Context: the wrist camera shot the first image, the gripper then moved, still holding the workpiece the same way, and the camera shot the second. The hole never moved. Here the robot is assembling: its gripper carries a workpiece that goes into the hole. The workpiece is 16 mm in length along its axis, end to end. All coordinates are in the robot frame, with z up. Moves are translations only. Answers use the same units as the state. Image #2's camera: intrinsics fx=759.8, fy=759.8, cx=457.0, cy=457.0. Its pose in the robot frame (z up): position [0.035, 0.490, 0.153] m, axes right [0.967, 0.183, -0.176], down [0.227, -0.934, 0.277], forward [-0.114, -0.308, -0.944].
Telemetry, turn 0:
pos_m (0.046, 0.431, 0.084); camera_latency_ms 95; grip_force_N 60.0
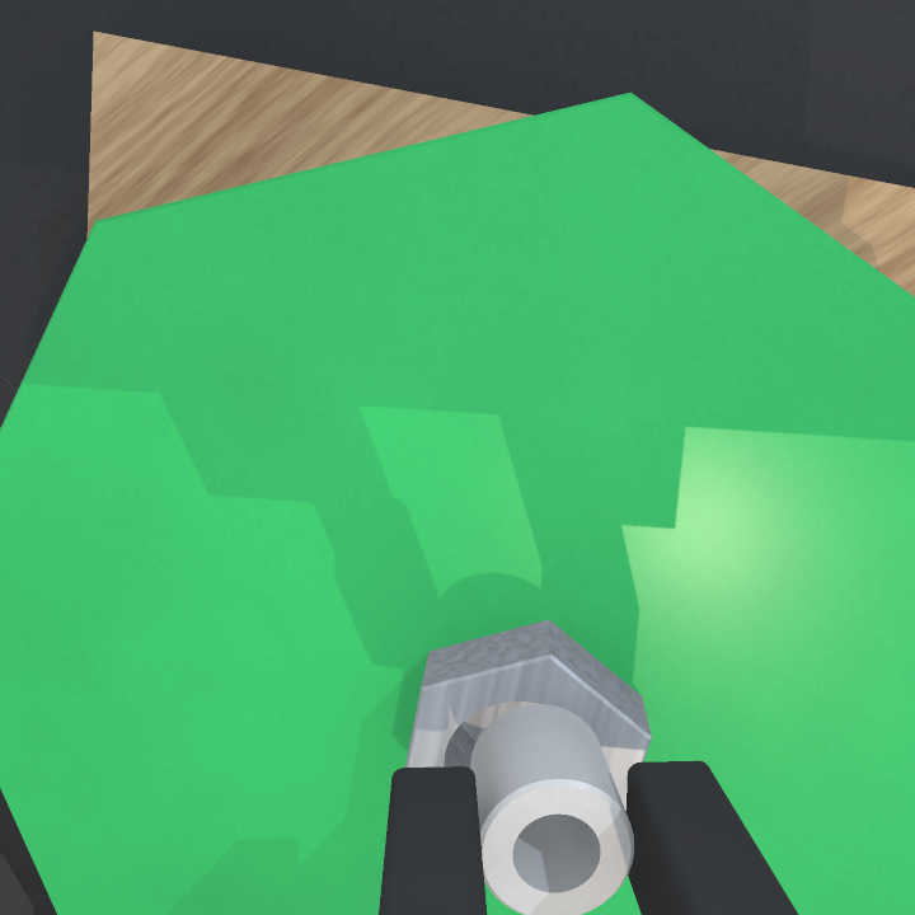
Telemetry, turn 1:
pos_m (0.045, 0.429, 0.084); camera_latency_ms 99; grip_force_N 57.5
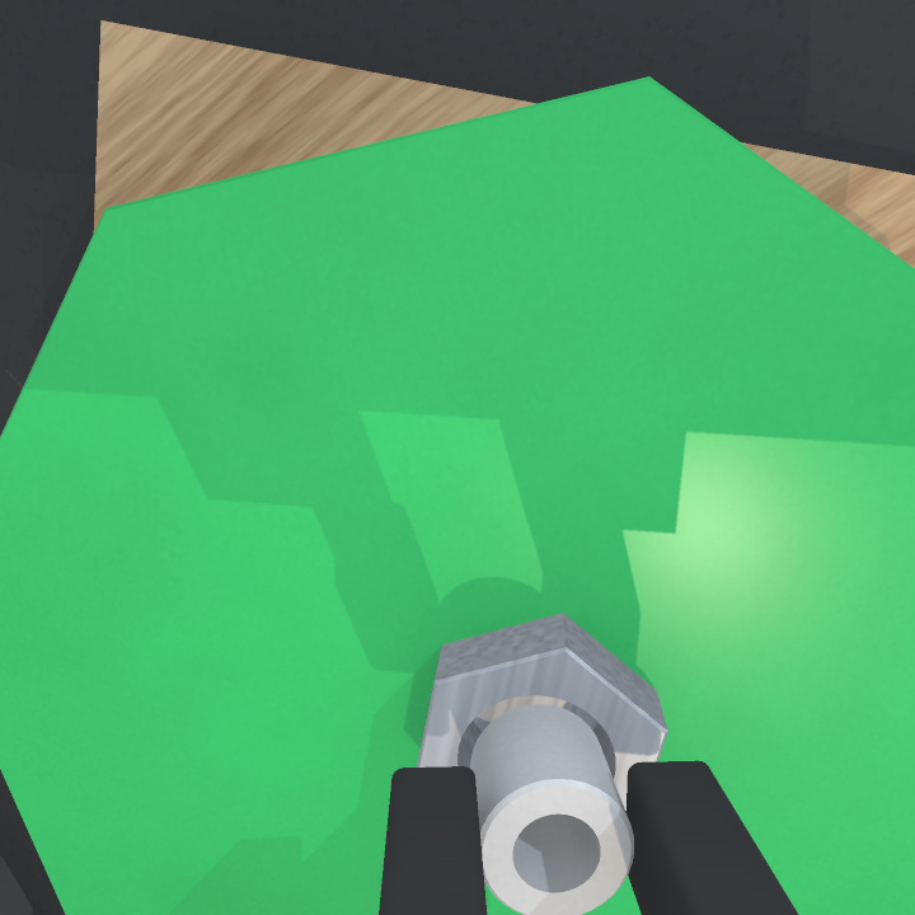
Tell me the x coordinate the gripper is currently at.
0.045

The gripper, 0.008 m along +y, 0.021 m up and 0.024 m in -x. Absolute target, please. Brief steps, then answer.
Now at (0.045, 0.429, 0.084)
Move by (-0.024, 0.008, 0.021)
x: 0.045 - 0.024 = 0.021
y: 0.429 + 0.008 = 0.437
z: 0.084 + 0.021 = 0.105
Answer: (0.021, 0.437, 0.105)

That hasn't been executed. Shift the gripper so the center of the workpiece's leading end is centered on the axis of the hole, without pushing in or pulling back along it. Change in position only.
(0.000, -0.002, 0.000)
